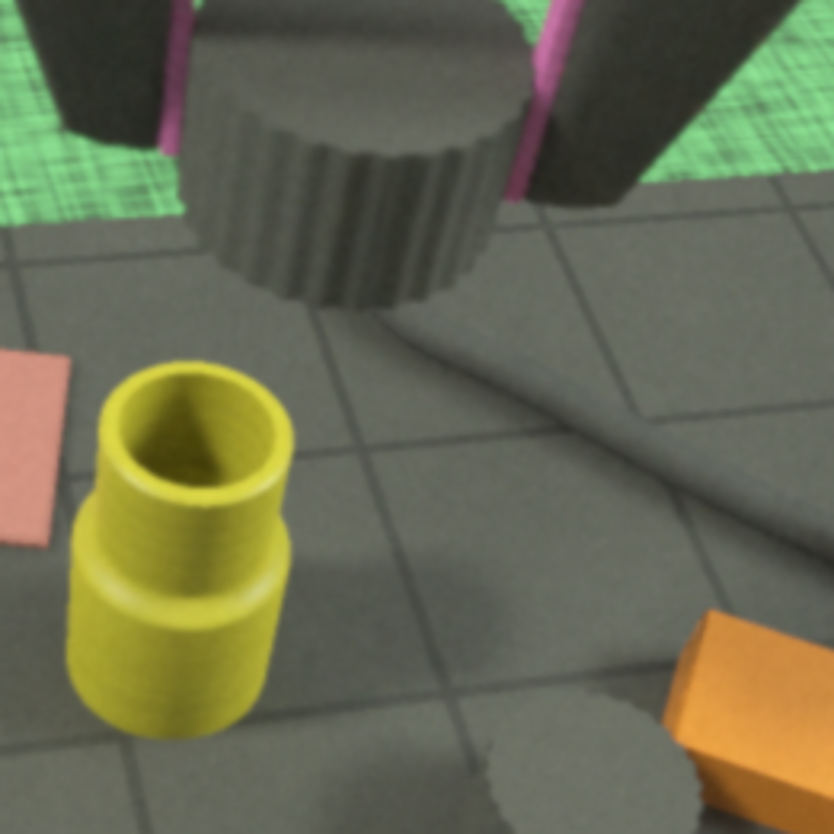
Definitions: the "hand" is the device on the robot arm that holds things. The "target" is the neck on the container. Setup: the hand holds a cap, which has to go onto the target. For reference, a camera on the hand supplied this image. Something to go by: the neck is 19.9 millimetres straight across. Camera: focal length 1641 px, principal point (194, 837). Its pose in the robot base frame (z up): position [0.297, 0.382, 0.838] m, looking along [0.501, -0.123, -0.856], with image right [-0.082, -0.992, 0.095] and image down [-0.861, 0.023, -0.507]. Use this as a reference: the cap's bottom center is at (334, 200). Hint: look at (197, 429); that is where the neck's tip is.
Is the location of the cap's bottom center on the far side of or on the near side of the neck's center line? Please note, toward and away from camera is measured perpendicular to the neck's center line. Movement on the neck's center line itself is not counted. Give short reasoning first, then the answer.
Bottom at (334, 200), neck at (197, 429)
Gap along the axis ≈ 40.9 mm
Pushed straight on, it lands at (264, 551)
Its miss has a component of 109.8 px to the near side
Scale that way ≈ 7.47 px/mm
Offset = 109.8 / 7.47 = 14.7 mm
Answer: Near side

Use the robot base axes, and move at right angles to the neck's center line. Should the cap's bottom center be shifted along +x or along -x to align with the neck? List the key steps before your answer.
Move right ≈ -8.6 mm, along [-0.21, -0.98, 0.00]
Move to the far side ≈ 14.7 mm, along [0.98, -0.21, 0.00]
x: -8.6 × -0.21 + 14.7 × 0.98 = 16.2 mm
Answer: +x

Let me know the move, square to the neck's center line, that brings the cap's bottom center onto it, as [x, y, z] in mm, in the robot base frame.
[16.2, 5.3, 0.0]

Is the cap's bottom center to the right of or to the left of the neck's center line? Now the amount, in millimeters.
8.6 mm right

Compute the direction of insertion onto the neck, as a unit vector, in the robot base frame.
[0.00, 0.00, -1.00]
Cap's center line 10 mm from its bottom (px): (358, 82)
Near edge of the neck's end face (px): (184, 501)
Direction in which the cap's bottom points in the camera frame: [-0.09, 0.51, 0.86]
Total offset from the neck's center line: 17.0 mm
